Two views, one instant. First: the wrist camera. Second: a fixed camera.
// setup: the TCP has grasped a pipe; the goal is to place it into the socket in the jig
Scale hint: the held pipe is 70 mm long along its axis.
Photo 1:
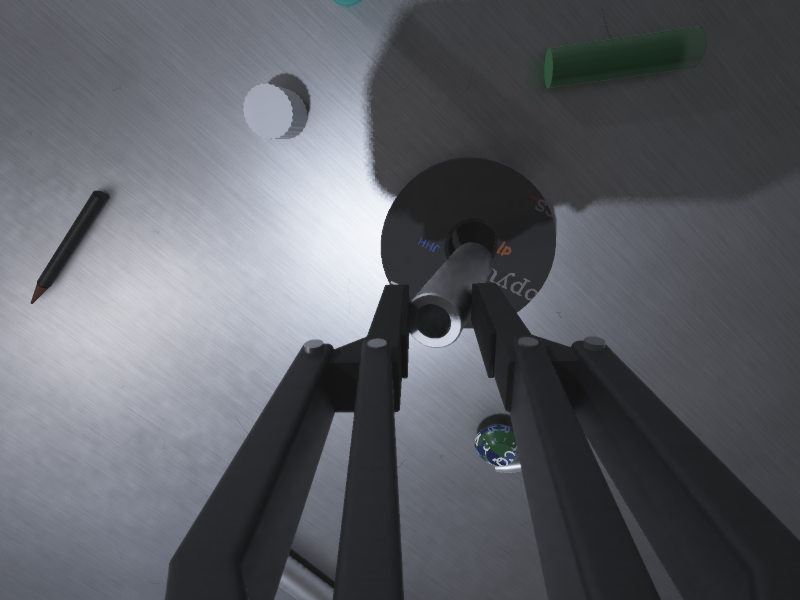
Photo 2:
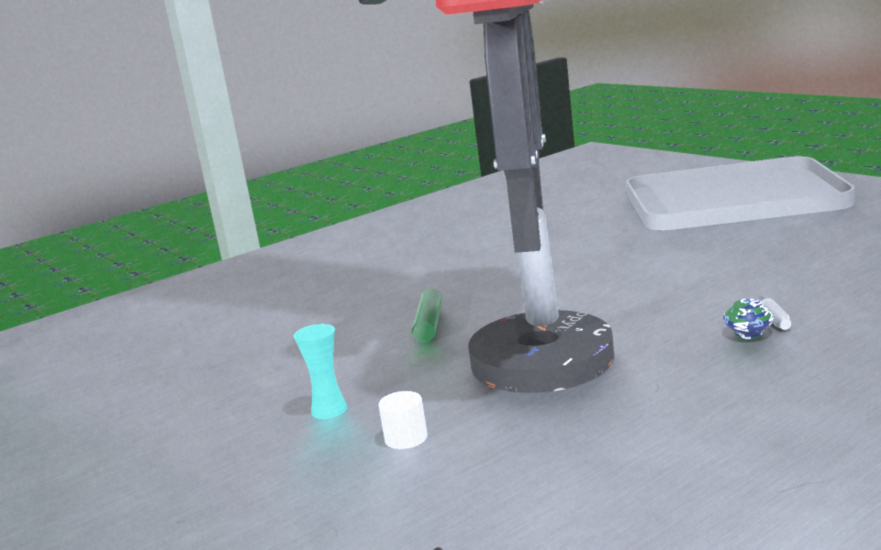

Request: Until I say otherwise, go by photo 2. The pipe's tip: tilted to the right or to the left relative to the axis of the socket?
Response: Right
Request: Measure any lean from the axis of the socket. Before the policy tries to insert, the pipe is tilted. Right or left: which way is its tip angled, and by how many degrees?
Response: Right, 2 degrees
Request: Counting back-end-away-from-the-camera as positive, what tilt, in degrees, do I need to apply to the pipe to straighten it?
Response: 14 degrees
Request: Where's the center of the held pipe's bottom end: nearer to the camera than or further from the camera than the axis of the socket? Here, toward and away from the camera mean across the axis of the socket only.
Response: Nearer
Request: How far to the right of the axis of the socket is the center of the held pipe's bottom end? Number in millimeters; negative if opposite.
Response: +4
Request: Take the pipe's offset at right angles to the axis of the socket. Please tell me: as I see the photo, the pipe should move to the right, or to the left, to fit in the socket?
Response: To the left
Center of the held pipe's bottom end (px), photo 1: (471, 262)
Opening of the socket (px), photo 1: (473, 247)
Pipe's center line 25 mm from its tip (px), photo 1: (461, 279)
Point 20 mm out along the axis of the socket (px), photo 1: (476, 258)
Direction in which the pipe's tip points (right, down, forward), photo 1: [0.33, -0.35, 0.88]
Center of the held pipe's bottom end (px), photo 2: (542, 316)
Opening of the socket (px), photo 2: (537, 335)
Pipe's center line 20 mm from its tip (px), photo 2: (538, 288)
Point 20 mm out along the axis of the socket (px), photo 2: (534, 305)
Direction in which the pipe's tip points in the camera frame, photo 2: [0.17, 0.82, 0.55]
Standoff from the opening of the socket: 13 mm
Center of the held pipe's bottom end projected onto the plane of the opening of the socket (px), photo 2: (544, 336)
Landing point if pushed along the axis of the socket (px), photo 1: (470, 255)
